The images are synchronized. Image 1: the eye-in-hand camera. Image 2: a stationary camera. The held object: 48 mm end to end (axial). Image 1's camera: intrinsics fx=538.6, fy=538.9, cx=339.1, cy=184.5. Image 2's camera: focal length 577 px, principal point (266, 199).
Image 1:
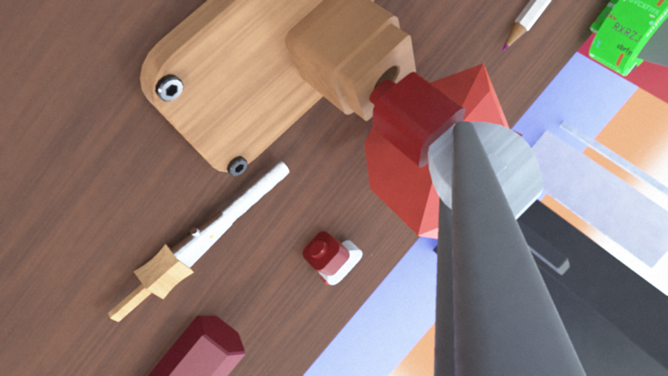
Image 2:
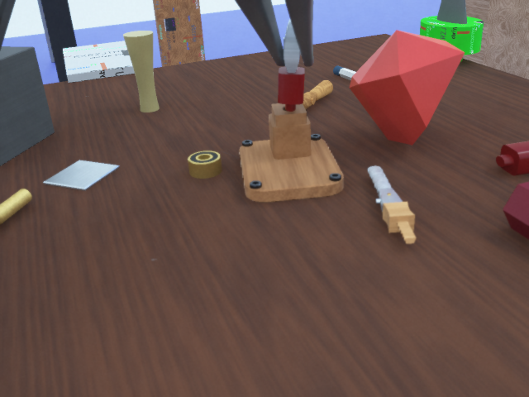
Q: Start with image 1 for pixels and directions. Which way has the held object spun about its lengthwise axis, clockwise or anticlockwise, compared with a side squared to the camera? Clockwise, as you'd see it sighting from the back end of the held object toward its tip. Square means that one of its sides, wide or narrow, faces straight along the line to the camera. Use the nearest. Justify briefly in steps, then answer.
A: Across its tip, its midline runs from (369, 98) to (390, 81)
Square to the camera, that would run from (370, 102) to (389, 77)
So it's rolled about 30° clockwise
=> Clockwise
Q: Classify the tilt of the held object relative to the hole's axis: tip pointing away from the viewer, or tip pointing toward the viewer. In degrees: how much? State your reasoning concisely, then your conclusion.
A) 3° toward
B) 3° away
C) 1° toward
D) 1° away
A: If it were straight, the held object would be seen about 61° from end-on
It's seen about 64° from end-on
Its back end leans 64 - 61 = 3° away from the viewer, so its tip points toward the viewer
=> A
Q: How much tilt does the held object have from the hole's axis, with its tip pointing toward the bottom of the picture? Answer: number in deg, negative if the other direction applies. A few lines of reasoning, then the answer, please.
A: Tip at (379, 90)
30 mm back along its center line: (466, 157)
If it were straight, that would be at (466, 154)
The difference has a component of 2.3 px toward the bottom of the picture
At about 4.17 px/mm, that's 2.3 / 4.17 = 0.6 mm
Its back end leans asin(0.6 / 30) = 1° that way, so its tip points toward the top of the picture
=> -1
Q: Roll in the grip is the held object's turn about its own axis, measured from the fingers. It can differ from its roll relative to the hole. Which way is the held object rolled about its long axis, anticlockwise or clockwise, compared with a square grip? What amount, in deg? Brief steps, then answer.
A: Across its tip, its midline runs from (369, 98) to (390, 81)
Square in the fingers, that would run from (369, 96) to (390, 83)
So it's rolled about 10° anticlockwise
=> Anticlockwise, 10°
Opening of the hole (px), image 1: (387, 79)
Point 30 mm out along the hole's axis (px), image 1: (474, 143)
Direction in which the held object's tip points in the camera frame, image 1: [-0.68, -0.62, 0.38]
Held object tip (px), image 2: (290, 109)
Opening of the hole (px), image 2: (288, 108)
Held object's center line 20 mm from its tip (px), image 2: (291, 74)
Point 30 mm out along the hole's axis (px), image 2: (286, 55)
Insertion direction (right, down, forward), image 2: [0.05, 0.89, 0.46]
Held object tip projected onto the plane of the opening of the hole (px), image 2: (290, 110)
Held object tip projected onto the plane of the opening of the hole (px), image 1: (378, 89)
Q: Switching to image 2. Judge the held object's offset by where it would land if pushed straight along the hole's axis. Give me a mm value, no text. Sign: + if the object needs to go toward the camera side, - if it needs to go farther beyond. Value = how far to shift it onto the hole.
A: -3.1
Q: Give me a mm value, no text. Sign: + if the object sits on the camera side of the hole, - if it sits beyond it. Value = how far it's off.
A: 3.1
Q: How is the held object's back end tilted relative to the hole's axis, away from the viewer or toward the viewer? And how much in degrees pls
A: Away, 1°
